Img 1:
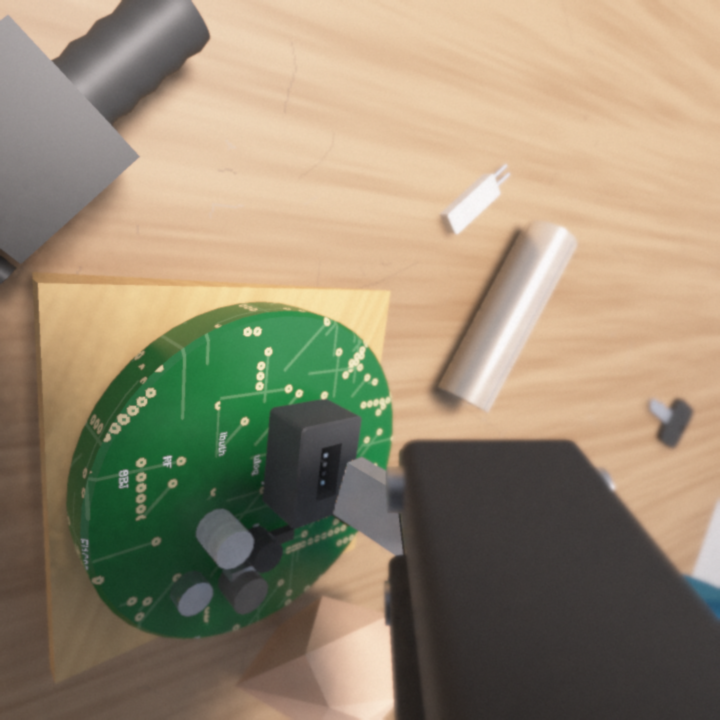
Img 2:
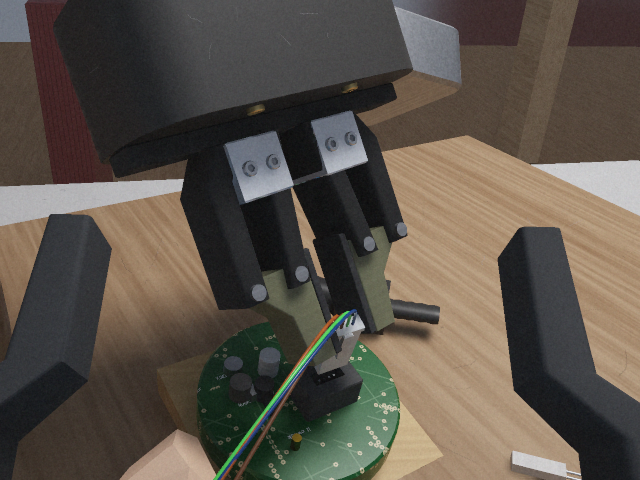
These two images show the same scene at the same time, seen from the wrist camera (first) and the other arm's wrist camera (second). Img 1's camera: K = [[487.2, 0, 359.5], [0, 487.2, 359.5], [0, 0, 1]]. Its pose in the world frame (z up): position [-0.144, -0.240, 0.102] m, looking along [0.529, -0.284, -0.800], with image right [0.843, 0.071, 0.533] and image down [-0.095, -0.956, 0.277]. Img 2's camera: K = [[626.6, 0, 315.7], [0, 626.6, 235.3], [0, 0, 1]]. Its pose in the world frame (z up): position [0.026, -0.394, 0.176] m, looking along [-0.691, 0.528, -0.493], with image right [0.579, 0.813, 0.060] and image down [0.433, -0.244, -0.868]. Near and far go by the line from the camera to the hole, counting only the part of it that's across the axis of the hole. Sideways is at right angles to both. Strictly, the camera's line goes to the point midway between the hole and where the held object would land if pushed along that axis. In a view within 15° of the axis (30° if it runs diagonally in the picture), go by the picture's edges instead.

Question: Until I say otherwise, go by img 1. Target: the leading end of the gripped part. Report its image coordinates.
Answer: (346, 484)

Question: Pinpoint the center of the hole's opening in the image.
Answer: (328, 472)

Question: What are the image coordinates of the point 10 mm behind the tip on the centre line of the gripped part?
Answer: (389, 511)

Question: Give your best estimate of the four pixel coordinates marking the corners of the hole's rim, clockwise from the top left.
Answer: (321, 448), (342, 442), (335, 495), (315, 501)

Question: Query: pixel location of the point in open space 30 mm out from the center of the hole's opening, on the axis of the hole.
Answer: (448, 555)

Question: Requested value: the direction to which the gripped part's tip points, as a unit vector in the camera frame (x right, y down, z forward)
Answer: [-0.79, -0.36, 0.50]

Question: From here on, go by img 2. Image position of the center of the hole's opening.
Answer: (327, 374)

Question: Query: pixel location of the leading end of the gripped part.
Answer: (329, 364)

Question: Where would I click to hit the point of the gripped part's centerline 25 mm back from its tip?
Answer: (343, 328)

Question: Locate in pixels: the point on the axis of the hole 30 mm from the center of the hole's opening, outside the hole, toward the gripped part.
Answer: (342, 313)

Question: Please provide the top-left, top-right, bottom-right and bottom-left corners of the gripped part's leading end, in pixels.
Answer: (312, 363), (341, 353), (347, 364), (317, 375)

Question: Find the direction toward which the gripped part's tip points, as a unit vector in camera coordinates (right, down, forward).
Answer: [-0.15, 0.61, 0.78]

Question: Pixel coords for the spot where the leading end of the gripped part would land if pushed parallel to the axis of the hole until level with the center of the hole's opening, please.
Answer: (327, 374)

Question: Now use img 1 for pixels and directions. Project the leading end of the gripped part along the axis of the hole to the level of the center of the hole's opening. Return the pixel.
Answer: (328, 472)

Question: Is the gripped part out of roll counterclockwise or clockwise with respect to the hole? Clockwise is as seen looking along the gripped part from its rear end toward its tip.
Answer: Clockwise

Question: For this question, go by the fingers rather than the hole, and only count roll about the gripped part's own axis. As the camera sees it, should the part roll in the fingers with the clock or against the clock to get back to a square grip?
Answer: against the clock

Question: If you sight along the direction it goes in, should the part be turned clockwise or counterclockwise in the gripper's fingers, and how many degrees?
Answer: Counterclockwise, 13 degrees

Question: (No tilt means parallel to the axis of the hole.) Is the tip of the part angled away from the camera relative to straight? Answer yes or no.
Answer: no

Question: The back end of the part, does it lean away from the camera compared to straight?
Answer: Yes

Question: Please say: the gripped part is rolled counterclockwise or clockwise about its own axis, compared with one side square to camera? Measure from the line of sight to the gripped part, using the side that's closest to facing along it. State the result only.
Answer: Counterclockwise

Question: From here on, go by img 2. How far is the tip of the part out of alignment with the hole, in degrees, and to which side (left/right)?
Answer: 3 degrees, left

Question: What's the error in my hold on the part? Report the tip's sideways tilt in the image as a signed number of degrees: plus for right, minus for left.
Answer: -3°
